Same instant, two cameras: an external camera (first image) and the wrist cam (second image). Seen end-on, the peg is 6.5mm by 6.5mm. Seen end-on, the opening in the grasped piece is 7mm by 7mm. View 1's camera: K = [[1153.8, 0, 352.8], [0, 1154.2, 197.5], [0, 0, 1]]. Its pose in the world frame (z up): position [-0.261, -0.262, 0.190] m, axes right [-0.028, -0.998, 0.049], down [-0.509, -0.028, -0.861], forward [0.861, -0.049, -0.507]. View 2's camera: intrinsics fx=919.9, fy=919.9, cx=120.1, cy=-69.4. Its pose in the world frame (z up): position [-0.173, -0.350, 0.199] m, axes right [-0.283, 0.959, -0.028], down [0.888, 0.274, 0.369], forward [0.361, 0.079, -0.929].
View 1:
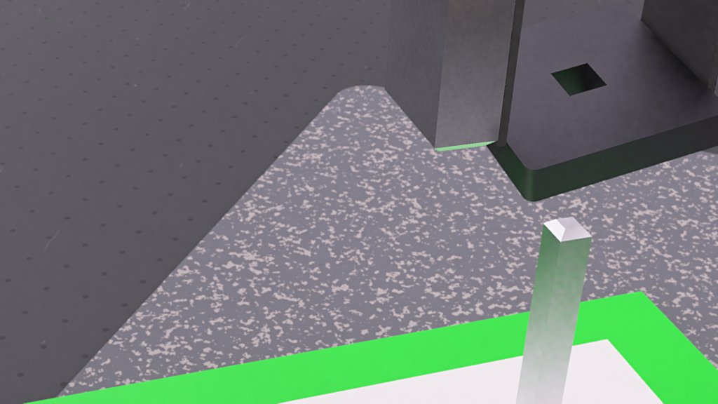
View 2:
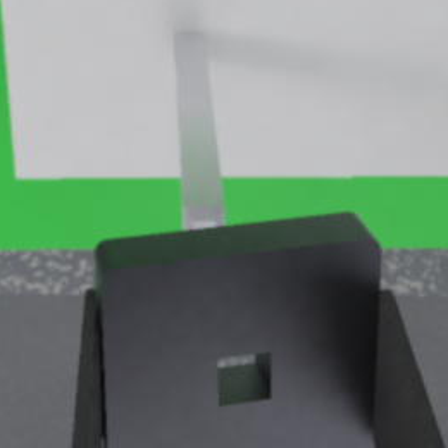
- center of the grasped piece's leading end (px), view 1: x=576, y=112
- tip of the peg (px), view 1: x=568, y=222
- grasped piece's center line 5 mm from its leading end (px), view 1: x=577, y=89
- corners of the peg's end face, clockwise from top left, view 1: x=556, y=219, x=572, y=216, x=581, y=226, x=565, y=228
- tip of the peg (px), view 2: x=204, y=229
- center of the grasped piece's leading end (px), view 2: x=229, y=343
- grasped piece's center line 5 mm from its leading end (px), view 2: x=240, y=368
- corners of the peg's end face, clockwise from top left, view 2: x=193, y=221, x=215, y=221, x=215, y=238, x=193, y=238
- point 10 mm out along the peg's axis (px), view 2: x=208, y=275
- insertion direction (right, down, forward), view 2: [0.03, -0.37, 0.93]
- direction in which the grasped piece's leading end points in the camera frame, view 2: [-0.15, -0.21, 0.96]
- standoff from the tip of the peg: 22.8 mm
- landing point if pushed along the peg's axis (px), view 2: x=218, y=230
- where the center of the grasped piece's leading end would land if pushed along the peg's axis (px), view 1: x=558, y=223
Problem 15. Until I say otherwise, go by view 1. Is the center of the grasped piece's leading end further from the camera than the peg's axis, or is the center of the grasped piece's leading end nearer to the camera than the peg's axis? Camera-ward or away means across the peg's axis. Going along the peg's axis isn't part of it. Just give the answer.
nearer
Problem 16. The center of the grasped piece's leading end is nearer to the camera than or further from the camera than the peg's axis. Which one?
nearer
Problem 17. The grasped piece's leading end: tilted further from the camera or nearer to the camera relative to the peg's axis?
further
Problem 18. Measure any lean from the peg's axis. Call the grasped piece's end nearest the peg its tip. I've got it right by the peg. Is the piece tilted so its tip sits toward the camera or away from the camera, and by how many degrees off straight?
Tip away from the camera, 13°
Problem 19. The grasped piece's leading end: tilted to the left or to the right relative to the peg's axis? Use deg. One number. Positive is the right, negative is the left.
4
